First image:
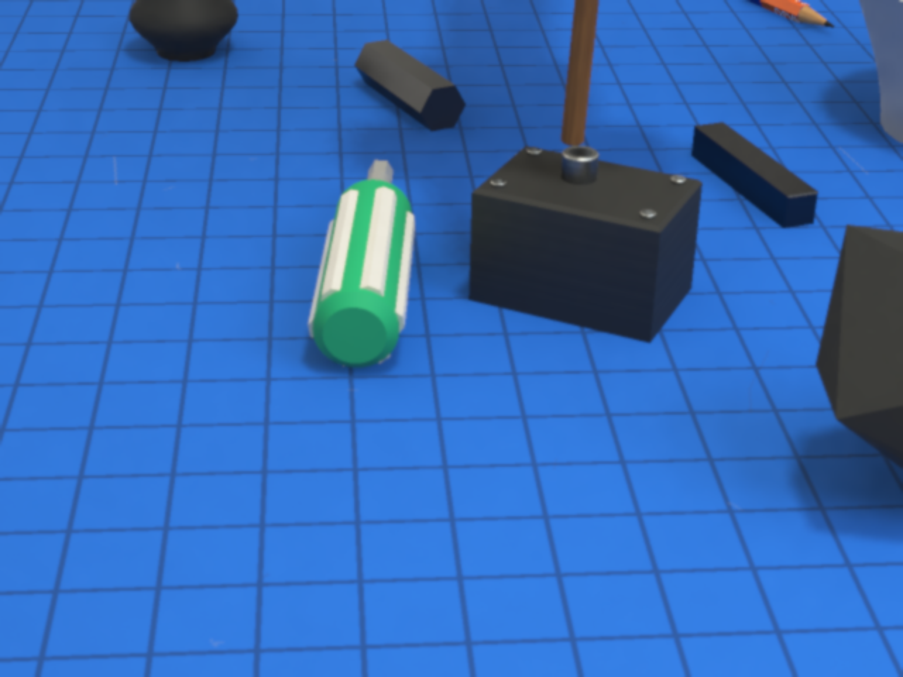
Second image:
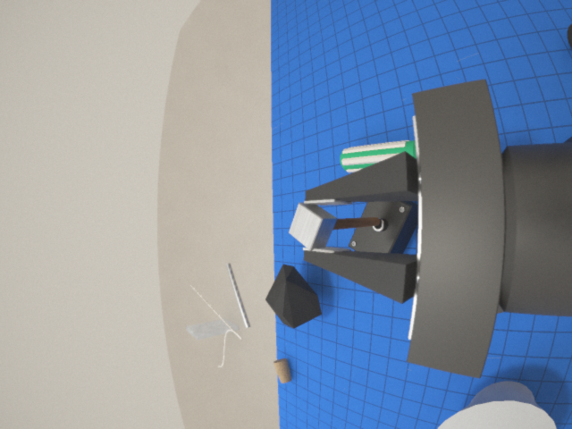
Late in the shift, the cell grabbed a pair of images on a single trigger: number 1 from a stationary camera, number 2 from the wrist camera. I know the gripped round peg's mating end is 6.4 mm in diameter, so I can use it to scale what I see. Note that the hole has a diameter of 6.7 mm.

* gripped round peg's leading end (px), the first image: [572, 142]
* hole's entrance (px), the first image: [580, 152]
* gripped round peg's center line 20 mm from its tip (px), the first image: [579, 73]
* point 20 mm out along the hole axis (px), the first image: [584, 83]
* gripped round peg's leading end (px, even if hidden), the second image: [376, 221]
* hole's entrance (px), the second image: [377, 224]
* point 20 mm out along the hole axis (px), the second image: [364, 224]
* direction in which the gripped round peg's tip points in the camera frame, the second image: [0.76, -0.03, 0.65]
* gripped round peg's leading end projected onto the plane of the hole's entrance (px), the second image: [378, 221]
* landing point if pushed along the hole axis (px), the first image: [571, 151]

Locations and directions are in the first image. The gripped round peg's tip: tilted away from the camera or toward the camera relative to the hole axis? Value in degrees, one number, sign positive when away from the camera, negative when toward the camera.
0.7

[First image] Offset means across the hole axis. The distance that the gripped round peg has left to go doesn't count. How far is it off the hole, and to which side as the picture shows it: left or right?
2.5 mm to the left

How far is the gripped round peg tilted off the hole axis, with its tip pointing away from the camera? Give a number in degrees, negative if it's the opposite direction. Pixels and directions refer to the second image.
-0.9

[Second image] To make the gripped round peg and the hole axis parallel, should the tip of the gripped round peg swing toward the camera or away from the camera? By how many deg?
0.9° away
